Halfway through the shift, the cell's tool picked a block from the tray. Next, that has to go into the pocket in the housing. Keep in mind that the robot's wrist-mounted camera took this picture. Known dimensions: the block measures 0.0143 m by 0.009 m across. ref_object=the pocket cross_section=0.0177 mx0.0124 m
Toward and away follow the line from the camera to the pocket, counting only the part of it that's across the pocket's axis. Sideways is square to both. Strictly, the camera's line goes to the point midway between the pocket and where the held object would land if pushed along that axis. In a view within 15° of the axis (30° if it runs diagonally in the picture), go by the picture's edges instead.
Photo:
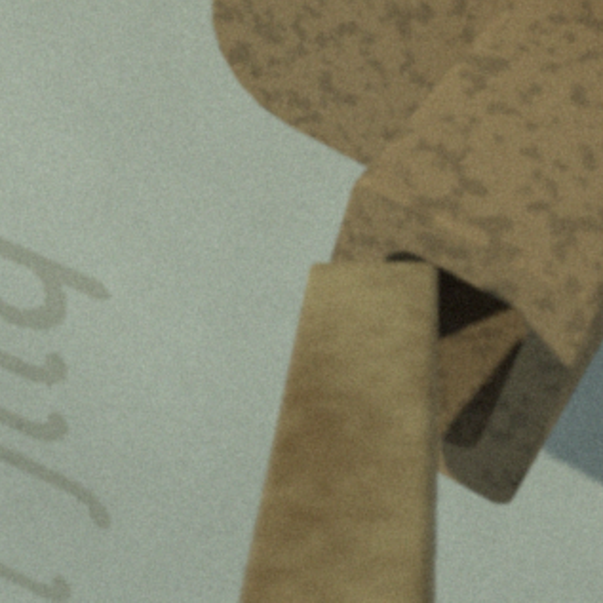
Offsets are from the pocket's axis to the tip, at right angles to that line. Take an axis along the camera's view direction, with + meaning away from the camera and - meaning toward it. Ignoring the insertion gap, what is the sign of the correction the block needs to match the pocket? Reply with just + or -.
+
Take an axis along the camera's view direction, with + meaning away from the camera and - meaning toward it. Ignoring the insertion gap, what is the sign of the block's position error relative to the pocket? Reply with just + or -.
-
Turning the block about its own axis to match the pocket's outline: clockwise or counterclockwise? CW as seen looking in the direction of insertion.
Clockwise
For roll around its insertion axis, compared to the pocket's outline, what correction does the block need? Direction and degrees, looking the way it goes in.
Clockwise 20°
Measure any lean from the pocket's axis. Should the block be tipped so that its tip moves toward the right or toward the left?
Its tip should move toward the right.
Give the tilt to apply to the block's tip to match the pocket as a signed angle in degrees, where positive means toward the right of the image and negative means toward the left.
+13°
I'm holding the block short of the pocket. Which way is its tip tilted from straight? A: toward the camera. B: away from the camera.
B
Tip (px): [374, 353]
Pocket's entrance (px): [433, 352]
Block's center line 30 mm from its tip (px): [350, 589]
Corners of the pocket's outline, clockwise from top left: [391, 240], [534, 317], [473, 457], [343, 384]
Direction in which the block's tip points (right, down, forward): [0.00, -0.28, 0.96]
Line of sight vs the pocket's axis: 49°
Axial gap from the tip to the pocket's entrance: 11 mm
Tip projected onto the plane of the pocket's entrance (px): [439, 263]
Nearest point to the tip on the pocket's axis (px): [371, 444]
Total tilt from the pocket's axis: 30°
